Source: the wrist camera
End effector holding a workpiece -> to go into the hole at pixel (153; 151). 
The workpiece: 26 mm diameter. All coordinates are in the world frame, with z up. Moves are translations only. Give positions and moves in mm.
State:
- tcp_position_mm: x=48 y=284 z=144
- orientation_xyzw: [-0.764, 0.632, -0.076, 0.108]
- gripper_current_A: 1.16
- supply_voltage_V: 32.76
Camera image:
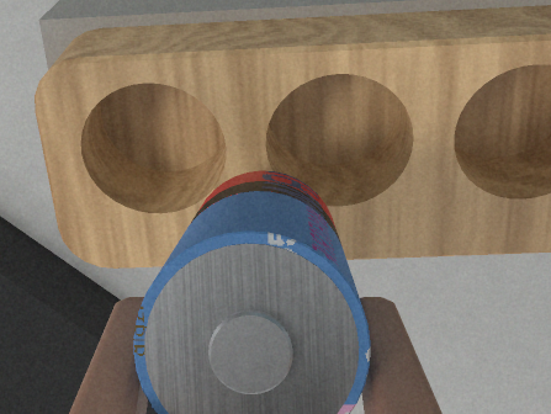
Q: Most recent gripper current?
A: 1.16 A

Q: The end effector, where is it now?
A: x=48 y=284 z=144

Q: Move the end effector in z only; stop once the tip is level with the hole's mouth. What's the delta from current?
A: x=0 y=0 z=-11

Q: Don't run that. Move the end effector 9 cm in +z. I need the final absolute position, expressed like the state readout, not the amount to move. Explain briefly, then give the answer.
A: Now at x=48 y=284 z=144
Move by x=0 y=0 z=90
x: 48 + 0 = 48
y: 284 + 0 = 284
z: 144 + 90 = 234
=> x=48 y=284 z=234
